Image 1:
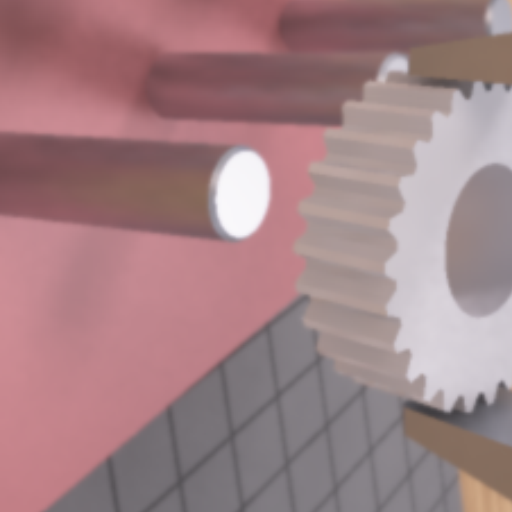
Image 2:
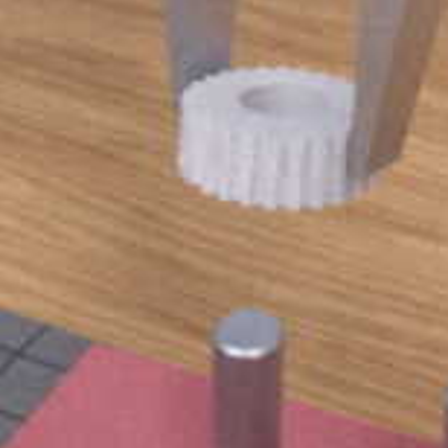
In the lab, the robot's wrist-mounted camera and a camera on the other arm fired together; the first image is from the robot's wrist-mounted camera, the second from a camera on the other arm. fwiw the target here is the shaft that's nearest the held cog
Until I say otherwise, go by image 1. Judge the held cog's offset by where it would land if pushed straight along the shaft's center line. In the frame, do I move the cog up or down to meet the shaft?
up
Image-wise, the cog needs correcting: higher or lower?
Higher
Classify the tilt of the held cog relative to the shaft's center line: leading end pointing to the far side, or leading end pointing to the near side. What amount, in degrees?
far side, 8°
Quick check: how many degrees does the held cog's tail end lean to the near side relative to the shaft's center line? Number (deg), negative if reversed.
8
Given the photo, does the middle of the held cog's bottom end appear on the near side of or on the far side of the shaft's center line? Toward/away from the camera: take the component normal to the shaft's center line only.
near side
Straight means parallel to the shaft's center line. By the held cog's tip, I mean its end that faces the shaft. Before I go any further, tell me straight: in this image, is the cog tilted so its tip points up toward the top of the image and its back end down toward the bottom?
Yes
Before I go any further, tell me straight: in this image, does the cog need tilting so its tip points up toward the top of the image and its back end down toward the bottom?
No
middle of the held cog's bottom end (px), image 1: [402, 222]
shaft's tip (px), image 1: [243, 193]
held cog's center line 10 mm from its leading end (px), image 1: [487, 239]
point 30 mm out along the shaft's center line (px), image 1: [482, 214]
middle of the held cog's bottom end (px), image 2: [279, 166]
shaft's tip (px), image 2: [248, 329]
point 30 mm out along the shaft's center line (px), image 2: [251, 153]
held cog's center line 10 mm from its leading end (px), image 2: [284, 102]
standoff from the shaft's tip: 25 mm
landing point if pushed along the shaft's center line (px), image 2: [276, 306]
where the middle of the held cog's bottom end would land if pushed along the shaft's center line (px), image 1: [205, 203]
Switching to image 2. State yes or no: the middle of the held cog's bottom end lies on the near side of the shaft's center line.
no
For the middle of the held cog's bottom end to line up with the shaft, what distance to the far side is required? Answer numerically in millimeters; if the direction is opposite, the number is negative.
-5
